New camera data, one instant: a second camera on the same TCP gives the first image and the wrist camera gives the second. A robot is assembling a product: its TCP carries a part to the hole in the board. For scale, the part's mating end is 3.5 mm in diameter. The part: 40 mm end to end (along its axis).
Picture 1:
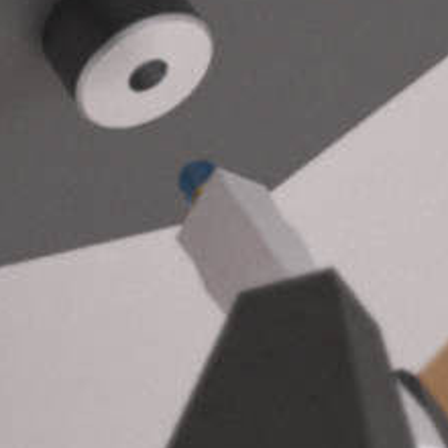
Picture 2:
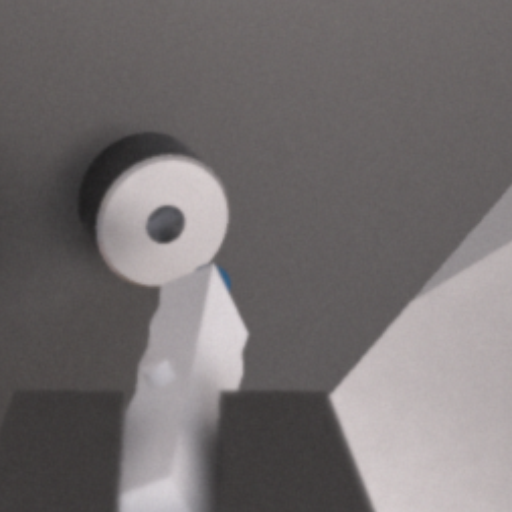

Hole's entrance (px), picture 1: (148, 75)
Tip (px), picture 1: (197, 177)
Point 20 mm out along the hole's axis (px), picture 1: (267, 253)
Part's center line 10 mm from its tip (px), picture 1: (238, 240)
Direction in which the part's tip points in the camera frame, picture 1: [-0.41, -0.60, 0.69]
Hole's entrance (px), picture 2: (165, 224)
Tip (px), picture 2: (210, 282)
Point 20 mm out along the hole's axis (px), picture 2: (243, 316)
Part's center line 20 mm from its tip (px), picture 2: (189, 387)
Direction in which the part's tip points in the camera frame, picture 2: [0.08, -0.49, 0.87]
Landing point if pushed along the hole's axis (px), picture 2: (172, 237)
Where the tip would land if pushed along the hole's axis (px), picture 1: (138, 88)

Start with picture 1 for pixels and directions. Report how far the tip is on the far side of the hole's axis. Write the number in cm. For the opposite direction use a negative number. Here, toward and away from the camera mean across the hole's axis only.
+0.07

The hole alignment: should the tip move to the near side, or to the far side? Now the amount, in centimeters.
Near side, 0.07 cm

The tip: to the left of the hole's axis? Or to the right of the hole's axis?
Left

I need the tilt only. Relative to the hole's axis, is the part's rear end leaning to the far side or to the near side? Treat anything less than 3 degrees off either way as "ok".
Near side

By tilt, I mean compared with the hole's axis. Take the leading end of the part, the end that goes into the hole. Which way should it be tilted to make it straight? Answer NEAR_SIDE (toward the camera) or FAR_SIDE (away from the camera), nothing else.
NEAR_SIDE

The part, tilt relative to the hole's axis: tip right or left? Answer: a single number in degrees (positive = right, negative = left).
0
